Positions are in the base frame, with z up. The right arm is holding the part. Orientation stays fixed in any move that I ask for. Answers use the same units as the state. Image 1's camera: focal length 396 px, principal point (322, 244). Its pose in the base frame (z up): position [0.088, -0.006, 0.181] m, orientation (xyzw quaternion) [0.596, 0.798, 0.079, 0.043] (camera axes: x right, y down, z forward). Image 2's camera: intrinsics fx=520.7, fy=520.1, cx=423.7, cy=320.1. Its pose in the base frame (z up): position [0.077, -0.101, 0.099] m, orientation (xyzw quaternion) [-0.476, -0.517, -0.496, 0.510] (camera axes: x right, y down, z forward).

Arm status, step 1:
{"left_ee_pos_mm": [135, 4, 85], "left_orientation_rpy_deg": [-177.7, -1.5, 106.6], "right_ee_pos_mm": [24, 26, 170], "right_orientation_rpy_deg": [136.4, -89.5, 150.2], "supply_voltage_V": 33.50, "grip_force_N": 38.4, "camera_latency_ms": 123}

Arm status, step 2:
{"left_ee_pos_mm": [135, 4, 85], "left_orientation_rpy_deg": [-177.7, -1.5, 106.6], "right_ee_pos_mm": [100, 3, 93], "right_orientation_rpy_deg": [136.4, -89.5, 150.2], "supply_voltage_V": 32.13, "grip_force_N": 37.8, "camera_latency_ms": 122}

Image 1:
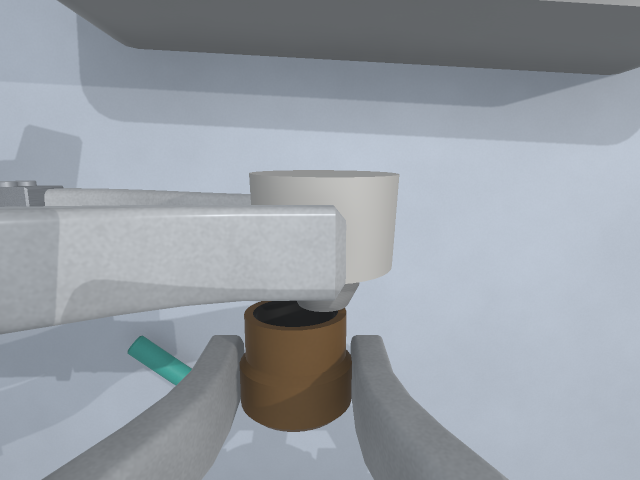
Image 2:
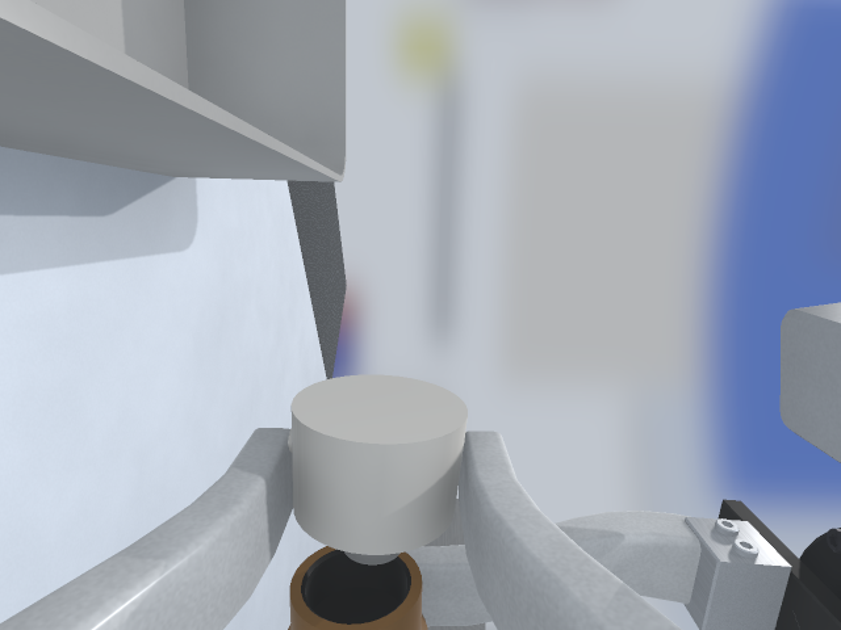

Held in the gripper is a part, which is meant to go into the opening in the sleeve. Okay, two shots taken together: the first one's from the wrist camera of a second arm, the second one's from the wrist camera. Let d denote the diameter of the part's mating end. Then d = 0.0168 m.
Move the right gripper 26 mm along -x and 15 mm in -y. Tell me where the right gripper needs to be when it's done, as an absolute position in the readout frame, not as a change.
[74, -12, 93]
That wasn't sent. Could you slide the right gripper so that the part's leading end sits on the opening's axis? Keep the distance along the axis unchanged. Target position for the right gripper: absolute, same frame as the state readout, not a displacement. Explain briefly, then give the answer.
Now at [100, 3, 93]
Move by [2, -6, -2]
x: 100 + 2 = 102
y: 3 - 6 = -3
z: 93 - 2 = 91
So: [102, -3, 91]
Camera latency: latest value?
122 ms
